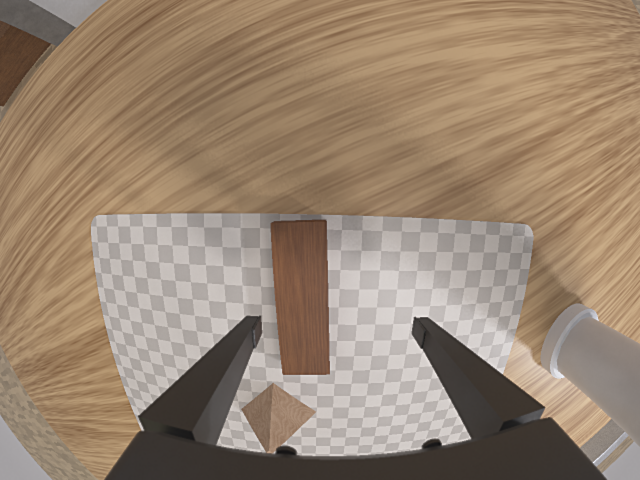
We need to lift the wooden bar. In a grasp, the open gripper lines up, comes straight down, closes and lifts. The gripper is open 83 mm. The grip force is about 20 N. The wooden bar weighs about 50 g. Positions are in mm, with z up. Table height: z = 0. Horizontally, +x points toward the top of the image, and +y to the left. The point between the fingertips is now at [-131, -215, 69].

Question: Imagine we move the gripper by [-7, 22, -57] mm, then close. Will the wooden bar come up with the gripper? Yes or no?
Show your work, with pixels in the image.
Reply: Open fingertips: [249, 298] and [360, 301]
Their height above the table: 12 mm
Way in: clear.
The fingers overlap it by 5 mm from their tips.
Width at the pads: 38 mm
Once gripped, the pads press on it head-on.
Weight: about 50 g
Center of mass: [302, 302], 3 mm horizontally from the middle of where it's gripped
The pads can hold that.
Answer: Yes

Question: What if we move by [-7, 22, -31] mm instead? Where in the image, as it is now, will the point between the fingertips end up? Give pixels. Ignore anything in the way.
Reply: [302, 315]

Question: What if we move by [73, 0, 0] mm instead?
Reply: [340, 186]

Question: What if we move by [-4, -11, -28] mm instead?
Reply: [353, 312]

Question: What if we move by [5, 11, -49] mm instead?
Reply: [318, 288]

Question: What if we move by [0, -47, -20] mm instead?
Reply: [410, 309]

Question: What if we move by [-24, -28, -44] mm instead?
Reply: [373, 328]

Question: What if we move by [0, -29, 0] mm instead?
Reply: [391, 325]

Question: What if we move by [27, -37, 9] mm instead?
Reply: [413, 283]
